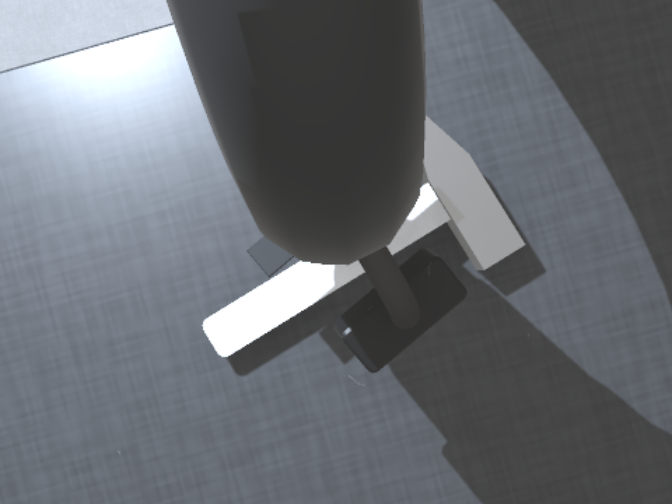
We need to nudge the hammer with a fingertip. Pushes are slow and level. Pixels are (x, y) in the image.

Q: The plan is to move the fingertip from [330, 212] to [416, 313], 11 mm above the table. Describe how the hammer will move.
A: It slides, and turns counterclockwise by about 50° (seen from above).
